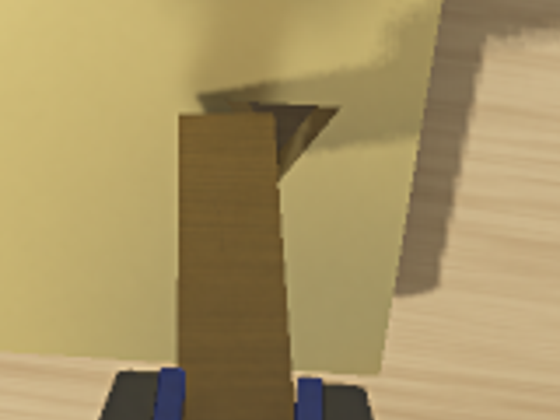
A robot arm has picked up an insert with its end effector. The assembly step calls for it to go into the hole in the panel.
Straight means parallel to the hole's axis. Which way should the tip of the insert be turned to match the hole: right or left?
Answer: Right
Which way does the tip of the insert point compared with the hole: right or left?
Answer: Left
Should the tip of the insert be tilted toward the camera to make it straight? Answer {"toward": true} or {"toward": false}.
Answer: {"toward": false}
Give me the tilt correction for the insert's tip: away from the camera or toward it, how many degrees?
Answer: Away from the camera, 7.0°
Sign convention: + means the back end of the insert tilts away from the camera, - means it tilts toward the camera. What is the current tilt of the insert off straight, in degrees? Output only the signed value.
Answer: +7.0
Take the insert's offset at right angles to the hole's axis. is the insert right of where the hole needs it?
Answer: no
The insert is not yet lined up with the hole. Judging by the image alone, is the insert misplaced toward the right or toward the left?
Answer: Toward the left
